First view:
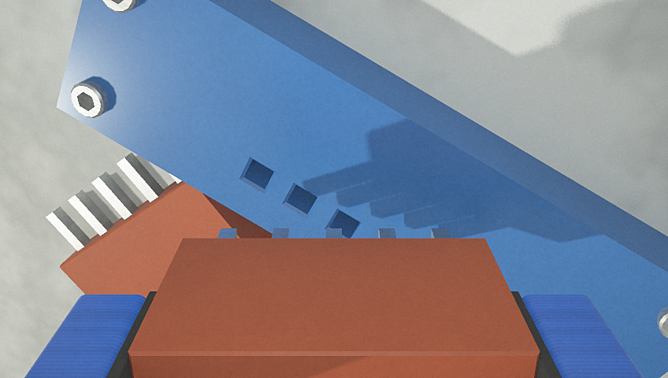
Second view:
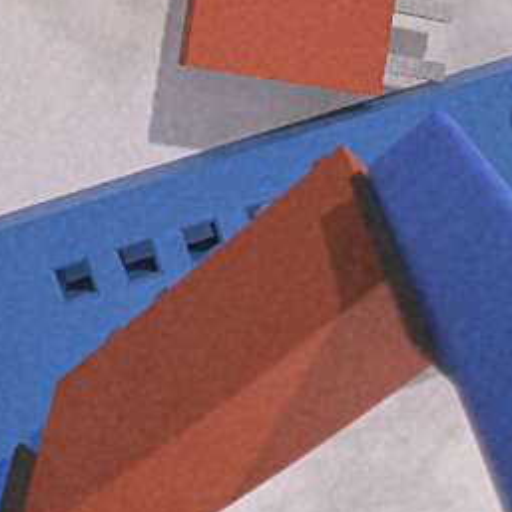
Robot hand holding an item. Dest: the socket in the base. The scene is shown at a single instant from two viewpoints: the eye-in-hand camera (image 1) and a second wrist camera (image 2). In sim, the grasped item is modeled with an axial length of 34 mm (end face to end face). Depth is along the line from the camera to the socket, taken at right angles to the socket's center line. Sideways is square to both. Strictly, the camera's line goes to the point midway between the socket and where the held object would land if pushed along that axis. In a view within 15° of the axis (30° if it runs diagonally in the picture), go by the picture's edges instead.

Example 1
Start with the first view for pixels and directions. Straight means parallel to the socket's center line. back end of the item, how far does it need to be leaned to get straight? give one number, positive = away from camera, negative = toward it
+12°
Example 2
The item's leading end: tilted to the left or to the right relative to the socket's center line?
left
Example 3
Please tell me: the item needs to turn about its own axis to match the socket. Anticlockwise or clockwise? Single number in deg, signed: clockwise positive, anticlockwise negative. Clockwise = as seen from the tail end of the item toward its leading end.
+28
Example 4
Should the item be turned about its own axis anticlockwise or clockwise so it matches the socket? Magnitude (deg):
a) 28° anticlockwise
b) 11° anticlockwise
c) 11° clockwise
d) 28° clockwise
d
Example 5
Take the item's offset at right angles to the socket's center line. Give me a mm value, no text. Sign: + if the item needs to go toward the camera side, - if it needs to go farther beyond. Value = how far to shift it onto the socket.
-1.1
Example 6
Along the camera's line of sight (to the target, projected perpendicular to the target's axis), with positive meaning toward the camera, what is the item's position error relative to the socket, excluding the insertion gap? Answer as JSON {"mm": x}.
{"mm": 1.1}
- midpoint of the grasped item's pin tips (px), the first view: (333, 235)
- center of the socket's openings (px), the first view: (344, 226)
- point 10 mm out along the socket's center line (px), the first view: (327, 262)
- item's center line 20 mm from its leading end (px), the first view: (333, 310)
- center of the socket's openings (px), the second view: (202, 241)
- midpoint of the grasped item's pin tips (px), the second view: (217, 256)
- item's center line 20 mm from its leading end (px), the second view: (219, 358)
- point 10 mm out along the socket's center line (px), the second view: (212, 261)
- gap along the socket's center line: 4.8 mm
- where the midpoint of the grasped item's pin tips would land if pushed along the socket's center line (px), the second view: (212, 247)
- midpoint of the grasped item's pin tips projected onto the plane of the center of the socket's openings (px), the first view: (341, 219)
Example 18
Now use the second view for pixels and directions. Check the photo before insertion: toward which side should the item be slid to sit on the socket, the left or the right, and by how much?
The left, 1.2 mm
